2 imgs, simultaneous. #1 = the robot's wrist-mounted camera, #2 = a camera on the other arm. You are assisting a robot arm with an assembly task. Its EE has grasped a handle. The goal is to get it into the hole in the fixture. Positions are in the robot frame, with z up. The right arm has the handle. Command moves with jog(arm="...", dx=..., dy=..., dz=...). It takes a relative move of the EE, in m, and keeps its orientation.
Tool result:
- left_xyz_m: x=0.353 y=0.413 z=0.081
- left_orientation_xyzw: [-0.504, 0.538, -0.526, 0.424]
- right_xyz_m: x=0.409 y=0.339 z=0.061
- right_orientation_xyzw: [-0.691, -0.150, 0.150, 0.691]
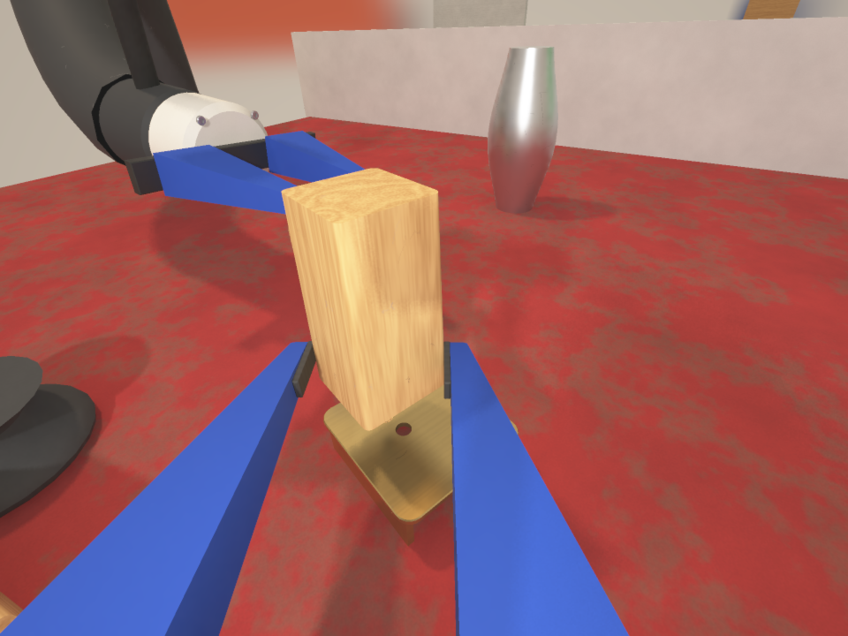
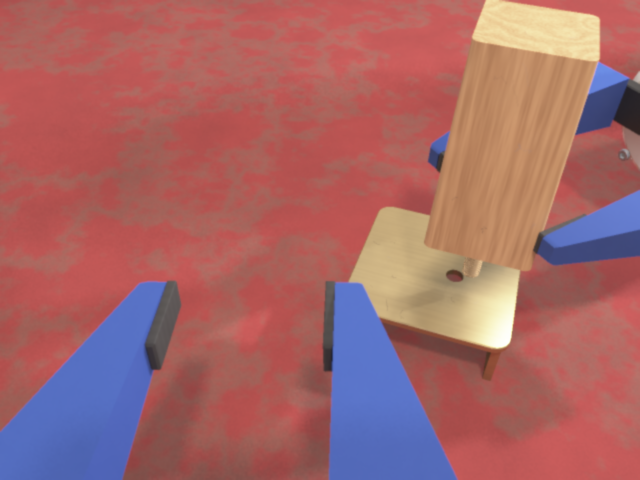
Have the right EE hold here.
jog(arm="right", dx=0.000, dy=0.000, dz=0.000)
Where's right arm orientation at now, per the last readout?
[-0.691, -0.150, 0.150, 0.691]
